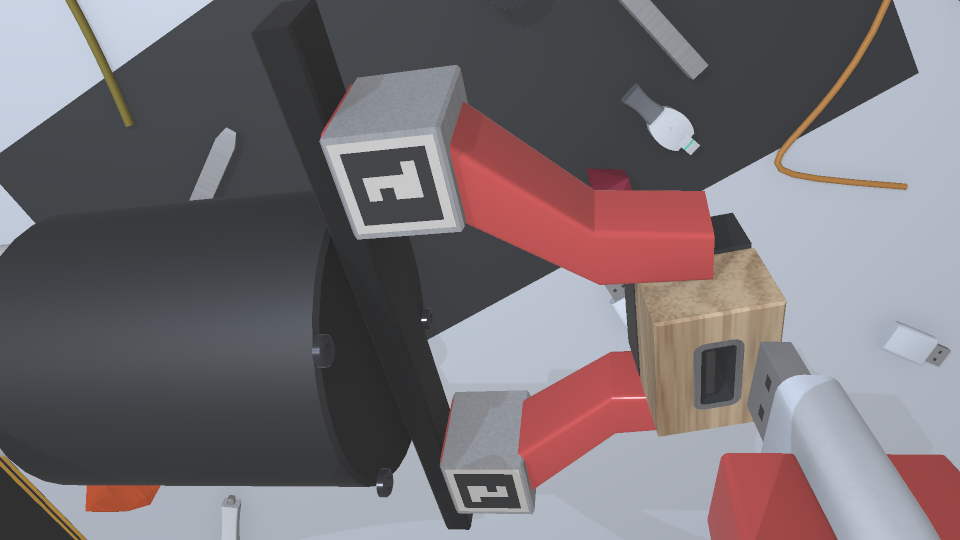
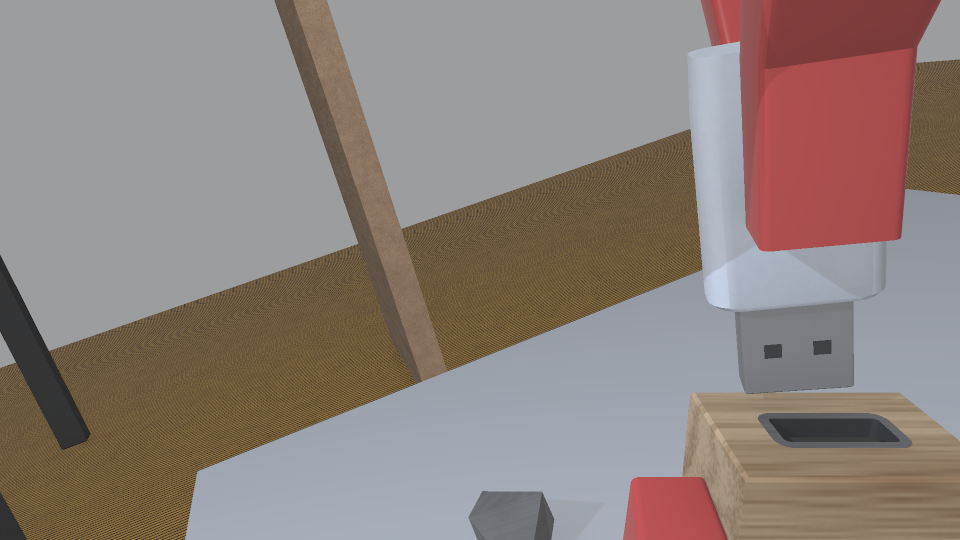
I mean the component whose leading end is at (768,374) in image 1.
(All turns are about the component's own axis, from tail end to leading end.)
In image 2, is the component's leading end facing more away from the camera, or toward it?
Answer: away

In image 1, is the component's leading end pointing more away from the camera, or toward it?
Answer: away

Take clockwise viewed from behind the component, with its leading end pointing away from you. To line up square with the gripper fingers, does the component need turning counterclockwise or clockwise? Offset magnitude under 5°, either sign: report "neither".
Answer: neither
